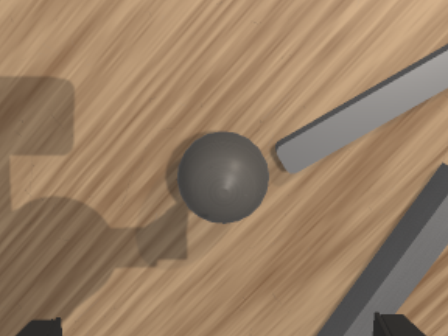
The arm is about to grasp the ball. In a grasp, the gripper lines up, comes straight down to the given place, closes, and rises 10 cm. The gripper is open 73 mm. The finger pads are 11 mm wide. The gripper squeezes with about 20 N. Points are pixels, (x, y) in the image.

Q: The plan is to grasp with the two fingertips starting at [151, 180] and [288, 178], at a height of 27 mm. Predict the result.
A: It's held firmly, and lifts cleanly.
